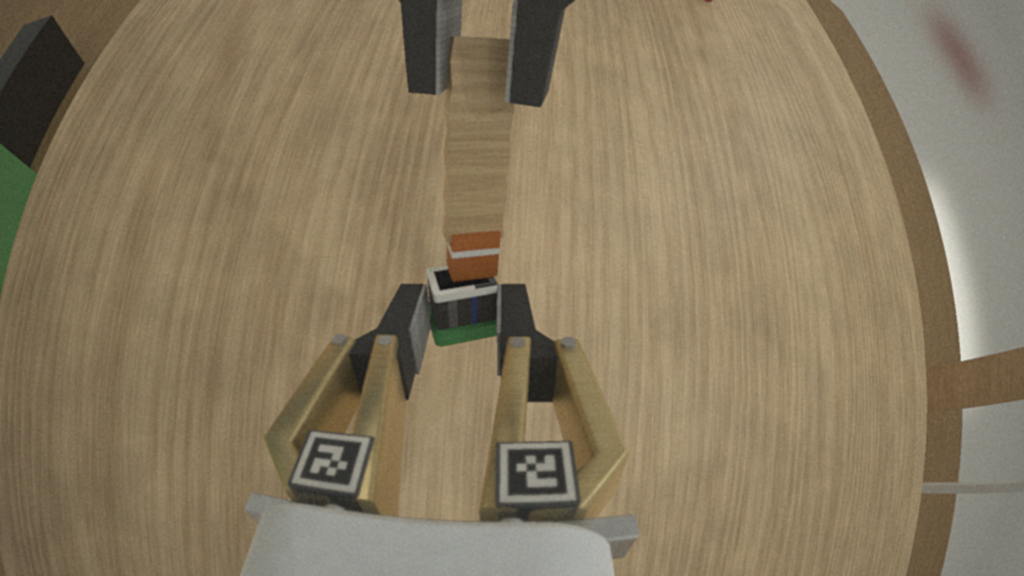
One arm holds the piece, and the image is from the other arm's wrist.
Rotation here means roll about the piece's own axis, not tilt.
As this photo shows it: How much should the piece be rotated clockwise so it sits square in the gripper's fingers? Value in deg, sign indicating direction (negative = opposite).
29
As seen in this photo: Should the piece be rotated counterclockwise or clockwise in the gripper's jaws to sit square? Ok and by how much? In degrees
29° clockwise
